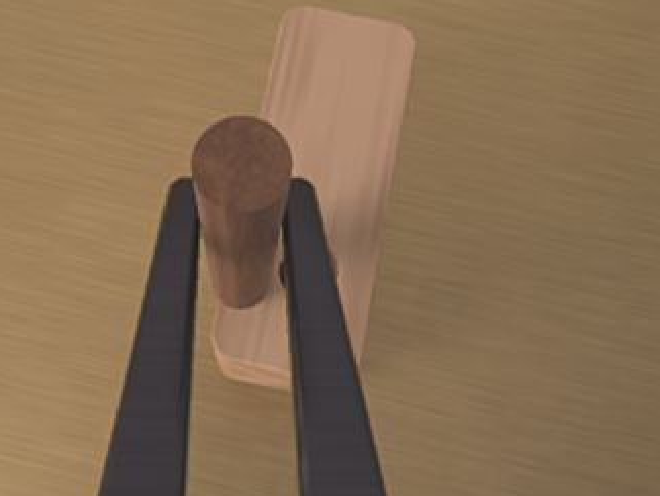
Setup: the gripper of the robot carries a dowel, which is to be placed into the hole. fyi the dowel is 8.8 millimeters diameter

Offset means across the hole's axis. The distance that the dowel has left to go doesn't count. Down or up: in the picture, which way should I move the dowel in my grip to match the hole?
up
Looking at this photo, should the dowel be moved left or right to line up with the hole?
It should be moved right.
